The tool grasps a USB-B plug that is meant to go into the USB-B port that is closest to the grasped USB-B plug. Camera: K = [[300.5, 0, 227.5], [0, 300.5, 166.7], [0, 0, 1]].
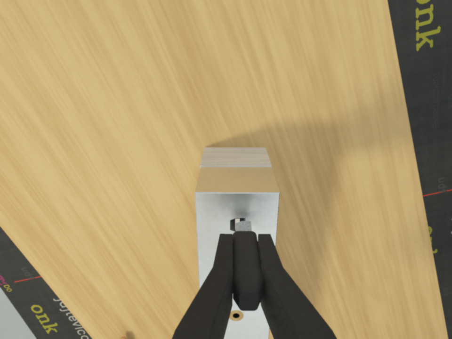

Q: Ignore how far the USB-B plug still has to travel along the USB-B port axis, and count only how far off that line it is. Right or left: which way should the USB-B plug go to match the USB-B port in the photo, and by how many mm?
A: Left, 3 mm
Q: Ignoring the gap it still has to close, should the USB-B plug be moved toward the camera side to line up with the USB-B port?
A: No
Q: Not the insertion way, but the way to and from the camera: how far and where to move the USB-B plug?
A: 2 mm farther from the camera
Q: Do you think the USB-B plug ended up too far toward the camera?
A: Yes
